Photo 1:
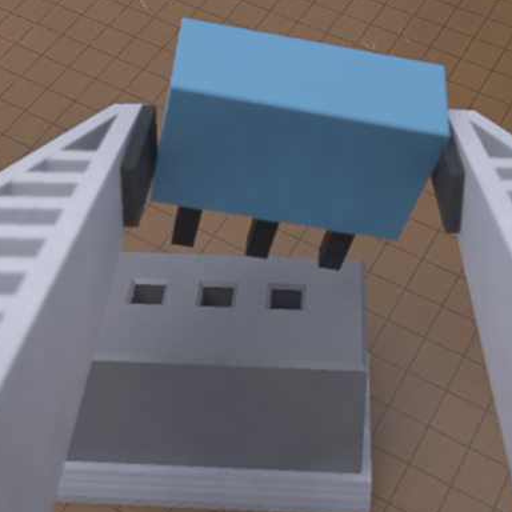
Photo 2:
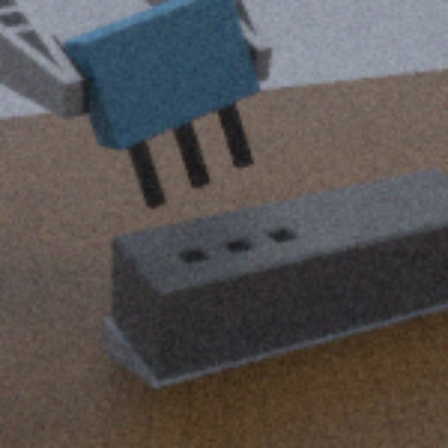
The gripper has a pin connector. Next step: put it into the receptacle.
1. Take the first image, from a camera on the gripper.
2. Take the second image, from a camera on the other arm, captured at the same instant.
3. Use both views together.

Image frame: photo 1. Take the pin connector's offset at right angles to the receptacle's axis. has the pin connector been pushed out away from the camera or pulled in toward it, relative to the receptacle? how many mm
pulled in toward the camera, 6.4 mm

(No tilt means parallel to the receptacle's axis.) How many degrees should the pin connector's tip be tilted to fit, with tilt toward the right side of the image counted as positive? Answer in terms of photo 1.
11°

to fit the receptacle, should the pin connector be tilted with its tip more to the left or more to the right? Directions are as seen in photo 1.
right

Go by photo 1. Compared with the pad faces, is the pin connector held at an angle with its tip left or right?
Left

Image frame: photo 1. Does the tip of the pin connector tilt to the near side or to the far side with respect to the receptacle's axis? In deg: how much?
18 degrees to the far side

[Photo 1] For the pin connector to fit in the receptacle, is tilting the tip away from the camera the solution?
No

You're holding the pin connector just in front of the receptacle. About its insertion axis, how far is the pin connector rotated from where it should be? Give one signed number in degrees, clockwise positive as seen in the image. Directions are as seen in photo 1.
-2°

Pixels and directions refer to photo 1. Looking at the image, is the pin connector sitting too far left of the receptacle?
No

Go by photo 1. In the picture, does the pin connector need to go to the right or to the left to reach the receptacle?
It needs to go to the left.
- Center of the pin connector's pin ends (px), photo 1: x=256, y=248
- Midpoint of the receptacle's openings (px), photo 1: x=216, y=293
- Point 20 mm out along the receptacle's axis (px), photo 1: x=213, y=199
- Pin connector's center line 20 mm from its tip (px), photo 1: x=281, y=173
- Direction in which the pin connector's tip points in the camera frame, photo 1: [-0.21, 0.66, 0.73]
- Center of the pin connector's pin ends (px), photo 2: x=201, y=184
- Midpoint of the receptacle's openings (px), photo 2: x=238, y=244
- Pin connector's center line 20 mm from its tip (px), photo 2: x=175, y=104
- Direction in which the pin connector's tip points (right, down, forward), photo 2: [0.30, 0.91, 0.29]
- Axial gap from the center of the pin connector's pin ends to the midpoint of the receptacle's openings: 14.7 mm
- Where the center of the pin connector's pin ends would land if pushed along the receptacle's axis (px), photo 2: x=199, y=239
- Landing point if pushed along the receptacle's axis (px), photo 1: x=257, y=317
